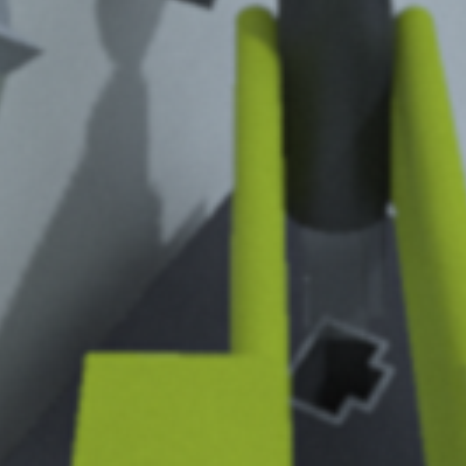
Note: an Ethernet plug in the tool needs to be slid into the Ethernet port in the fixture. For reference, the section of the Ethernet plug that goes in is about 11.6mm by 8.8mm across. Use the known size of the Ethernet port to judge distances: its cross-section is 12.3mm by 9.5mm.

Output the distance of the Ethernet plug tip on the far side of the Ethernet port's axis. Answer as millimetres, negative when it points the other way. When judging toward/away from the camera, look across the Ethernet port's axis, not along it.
+1

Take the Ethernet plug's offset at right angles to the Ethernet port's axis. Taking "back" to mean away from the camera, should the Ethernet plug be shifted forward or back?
forward

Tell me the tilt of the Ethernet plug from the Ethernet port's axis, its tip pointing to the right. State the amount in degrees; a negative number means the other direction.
+2

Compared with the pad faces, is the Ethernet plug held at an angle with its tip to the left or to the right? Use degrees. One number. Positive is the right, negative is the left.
+2

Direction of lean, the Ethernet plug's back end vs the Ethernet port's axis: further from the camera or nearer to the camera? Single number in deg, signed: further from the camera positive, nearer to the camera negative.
+5

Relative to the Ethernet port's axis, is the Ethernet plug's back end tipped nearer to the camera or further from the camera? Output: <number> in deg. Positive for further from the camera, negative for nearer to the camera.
+5

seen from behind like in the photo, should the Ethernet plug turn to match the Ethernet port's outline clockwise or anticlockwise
clockwise

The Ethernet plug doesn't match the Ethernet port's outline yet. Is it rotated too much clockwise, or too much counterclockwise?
It's rotated too much counterclockwise.
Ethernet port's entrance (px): [331, 368]
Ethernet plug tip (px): [335, 304]
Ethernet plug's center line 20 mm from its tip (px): [334, 154]
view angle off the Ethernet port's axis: 44°
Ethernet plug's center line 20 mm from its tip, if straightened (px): [341, 164]
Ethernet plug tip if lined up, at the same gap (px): [333, 313]
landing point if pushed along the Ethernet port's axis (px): [332, 360]
